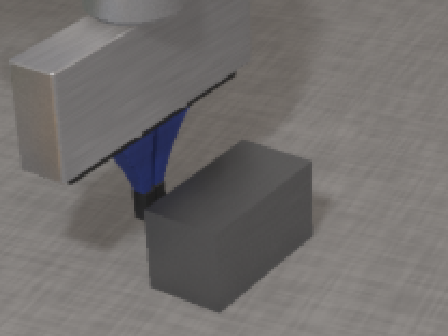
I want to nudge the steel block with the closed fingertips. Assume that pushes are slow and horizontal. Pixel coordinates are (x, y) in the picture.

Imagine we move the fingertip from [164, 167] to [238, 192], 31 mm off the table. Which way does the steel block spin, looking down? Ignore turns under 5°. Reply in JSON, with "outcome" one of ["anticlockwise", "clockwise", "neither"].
{"outcome": "clockwise"}
